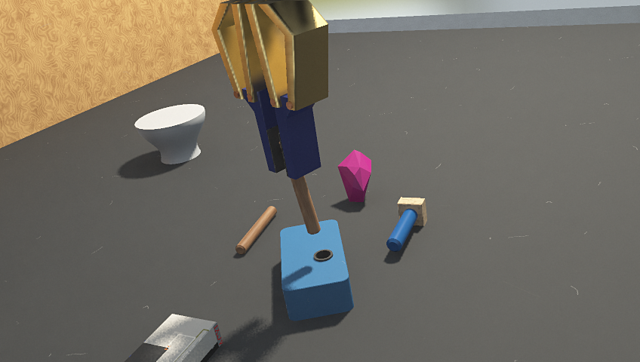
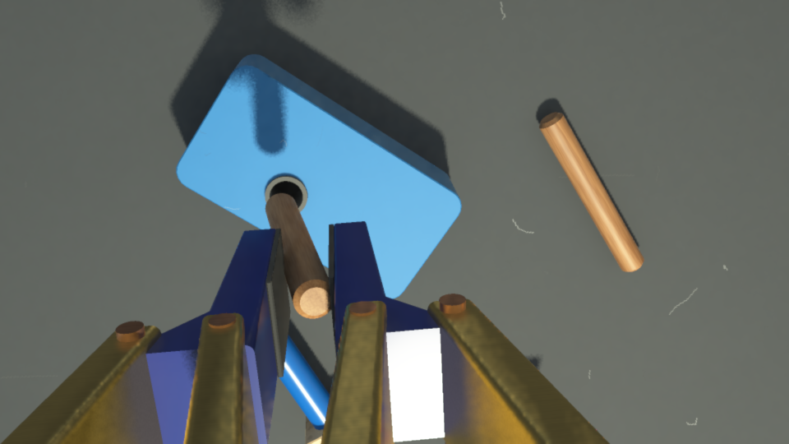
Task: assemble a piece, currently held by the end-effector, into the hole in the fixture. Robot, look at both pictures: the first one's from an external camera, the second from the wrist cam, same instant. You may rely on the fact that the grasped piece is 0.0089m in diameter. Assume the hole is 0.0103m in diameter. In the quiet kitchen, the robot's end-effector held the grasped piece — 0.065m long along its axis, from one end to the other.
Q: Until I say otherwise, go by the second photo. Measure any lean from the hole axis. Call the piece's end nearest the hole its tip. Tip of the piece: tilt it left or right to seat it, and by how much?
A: Right by 9°

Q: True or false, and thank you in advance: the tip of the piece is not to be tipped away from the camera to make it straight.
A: True

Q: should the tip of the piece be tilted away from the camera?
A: no

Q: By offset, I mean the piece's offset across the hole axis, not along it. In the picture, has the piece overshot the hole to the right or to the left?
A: It has overshot to the left.

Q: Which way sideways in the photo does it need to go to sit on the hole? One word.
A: right

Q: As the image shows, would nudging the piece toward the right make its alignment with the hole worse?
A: No

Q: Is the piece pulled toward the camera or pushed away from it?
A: pulled

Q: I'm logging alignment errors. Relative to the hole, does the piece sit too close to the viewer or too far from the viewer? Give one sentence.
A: It sits too close to the viewer.
